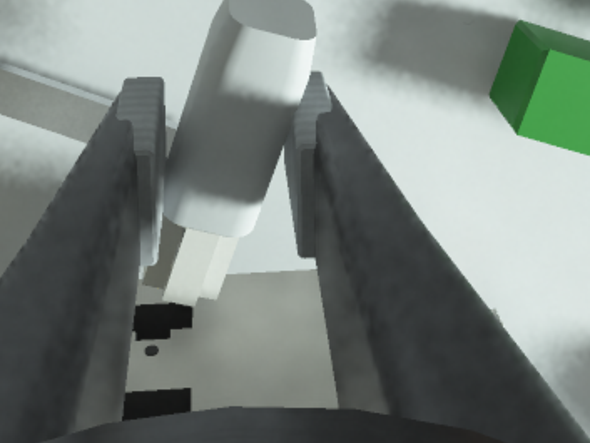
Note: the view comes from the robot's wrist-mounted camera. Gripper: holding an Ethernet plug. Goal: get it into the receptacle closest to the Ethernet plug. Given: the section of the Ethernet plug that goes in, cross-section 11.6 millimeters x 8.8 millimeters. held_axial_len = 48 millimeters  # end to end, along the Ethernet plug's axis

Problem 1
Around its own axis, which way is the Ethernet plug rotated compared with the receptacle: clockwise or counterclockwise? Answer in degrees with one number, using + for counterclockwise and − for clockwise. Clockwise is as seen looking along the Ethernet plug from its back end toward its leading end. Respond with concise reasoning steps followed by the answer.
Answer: Across its leading end, its midline runs from (143, 269) to (216, 285)
Matched to the receptacle, that would run from (143, 270) to (216, 285)
So it's rolled about 1° clockwise
=> -1
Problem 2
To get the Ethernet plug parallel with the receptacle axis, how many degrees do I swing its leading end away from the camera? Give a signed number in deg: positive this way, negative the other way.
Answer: -12
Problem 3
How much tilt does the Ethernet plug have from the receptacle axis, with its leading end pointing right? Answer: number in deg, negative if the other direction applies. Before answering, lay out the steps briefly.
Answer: Leading end at (180, 277)
30 mm back along its center line: (235, 117)
If it were straight, that would be at (174, 93)
The difference has a component of 58.3 px right
At about 6.87 px/mm, that's 58.3 / 6.87 = 8.5 mm
Its back end leans asin(8.5 / 30) = 16° that way, so its leading end points left
=> -16
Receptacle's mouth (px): (154, 316)
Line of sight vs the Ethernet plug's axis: 48 deg
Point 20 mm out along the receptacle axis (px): (150, 197)
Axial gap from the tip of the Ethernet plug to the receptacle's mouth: 6.5 mm
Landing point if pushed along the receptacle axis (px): (181, 316)
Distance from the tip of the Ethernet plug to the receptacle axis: 4.2 mm
